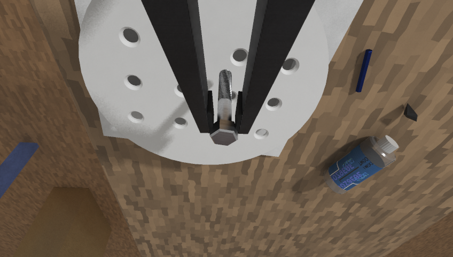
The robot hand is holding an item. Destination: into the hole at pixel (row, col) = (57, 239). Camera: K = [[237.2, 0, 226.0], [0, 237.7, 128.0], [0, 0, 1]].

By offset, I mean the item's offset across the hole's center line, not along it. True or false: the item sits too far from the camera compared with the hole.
True

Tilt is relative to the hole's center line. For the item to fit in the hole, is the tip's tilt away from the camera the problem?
No

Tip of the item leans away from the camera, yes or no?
No

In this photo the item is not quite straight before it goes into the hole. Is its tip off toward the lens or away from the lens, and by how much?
Toward the lens, 7.7°

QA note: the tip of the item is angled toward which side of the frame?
Right

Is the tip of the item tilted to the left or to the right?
The tip is tilted to the right.

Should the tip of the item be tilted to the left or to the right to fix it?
The tip should be tilted to the left.

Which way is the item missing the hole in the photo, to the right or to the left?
It's missing it to the left.

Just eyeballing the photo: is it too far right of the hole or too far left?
It's too far left.
